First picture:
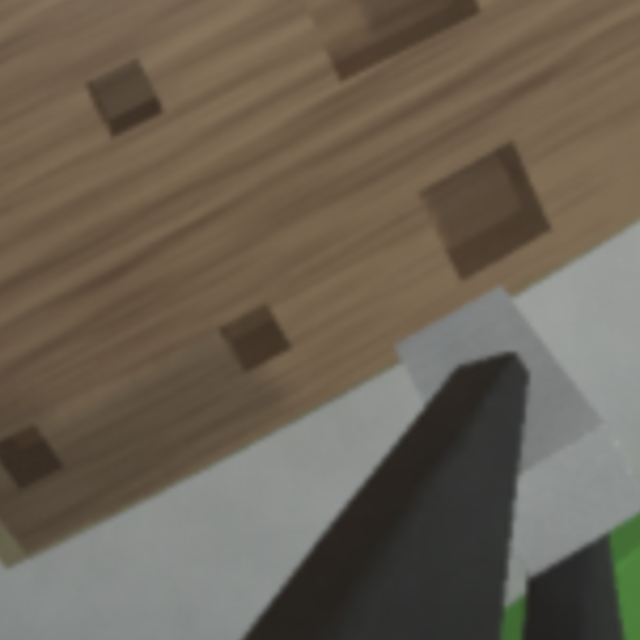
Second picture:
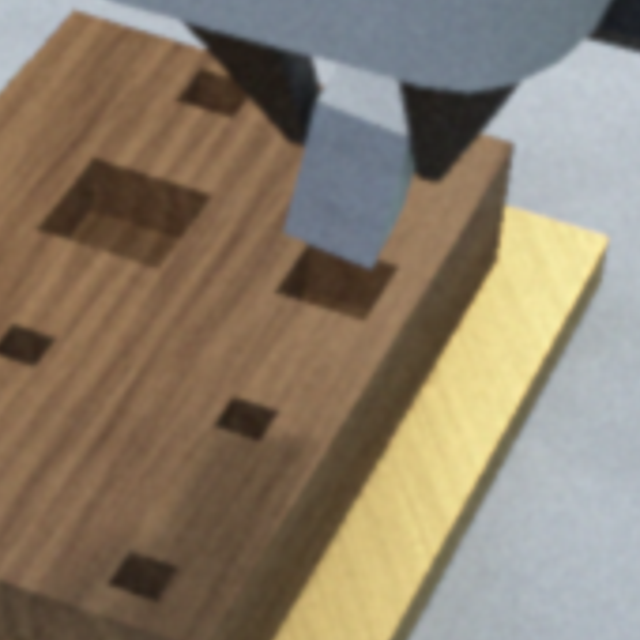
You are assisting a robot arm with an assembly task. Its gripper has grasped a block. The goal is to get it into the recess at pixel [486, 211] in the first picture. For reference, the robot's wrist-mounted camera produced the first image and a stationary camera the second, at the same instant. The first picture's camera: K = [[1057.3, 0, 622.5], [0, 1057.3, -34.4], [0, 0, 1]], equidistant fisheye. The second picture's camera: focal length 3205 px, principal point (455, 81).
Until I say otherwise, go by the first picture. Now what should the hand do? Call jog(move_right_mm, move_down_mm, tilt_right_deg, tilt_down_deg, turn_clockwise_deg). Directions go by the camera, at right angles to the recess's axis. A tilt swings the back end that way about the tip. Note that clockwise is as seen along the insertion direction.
jog(13.5, -11.5, 1, -10, 2)
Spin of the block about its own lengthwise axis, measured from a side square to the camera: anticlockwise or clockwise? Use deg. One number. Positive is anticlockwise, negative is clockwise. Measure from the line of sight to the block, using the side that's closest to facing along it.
-1.5
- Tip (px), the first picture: (471, 356)
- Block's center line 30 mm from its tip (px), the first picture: (558, 490)
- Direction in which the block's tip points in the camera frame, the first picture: [-0.45, -0.24, 0.86]
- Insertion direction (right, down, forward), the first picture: [-0.48, -0.07, 0.88]
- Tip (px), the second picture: (343, 221)
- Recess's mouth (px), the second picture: (337, 279)
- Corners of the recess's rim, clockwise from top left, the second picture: (310, 238), (399, 266), (364, 321), (274, 292)
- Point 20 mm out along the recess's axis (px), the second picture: (346, 194)
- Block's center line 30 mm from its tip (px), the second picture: (376, 100)
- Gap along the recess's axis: 28 mm
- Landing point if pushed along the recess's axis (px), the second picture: (330, 341)
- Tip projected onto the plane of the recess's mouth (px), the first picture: (411, 289)
